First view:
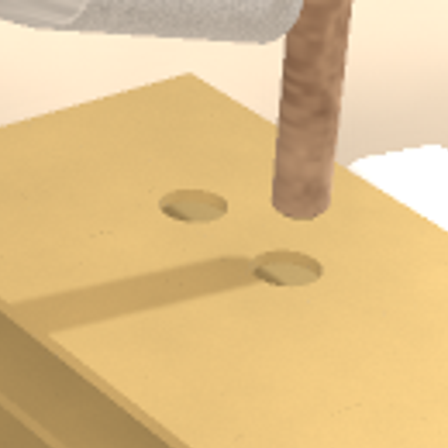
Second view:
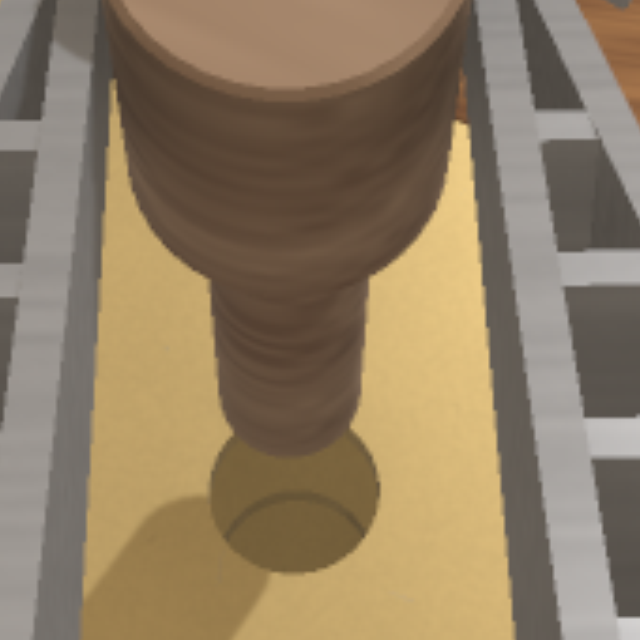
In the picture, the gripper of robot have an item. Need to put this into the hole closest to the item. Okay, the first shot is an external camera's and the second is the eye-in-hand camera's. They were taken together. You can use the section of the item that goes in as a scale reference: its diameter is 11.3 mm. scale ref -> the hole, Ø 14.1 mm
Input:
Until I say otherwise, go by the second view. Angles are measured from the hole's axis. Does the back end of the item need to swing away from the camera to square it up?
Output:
Yes
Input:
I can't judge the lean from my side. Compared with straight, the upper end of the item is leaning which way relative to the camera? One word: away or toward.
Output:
toward
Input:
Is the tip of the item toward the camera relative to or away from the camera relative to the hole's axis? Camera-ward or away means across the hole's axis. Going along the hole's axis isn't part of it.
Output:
Away
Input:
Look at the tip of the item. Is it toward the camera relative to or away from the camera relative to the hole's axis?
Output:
Away
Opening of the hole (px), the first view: (286, 268)
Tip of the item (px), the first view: (300, 206)
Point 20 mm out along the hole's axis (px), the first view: (297, 171)
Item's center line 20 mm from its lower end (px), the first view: (309, 108)
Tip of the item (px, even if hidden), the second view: (289, 392)
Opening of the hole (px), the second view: (294, 490)
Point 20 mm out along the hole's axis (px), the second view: (292, 401)
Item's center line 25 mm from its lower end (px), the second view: (289, 281)
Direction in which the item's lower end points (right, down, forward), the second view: [-0.03, 0.47, 0.88]
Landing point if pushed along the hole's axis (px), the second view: (290, 440)
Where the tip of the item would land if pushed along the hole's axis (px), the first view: (294, 258)
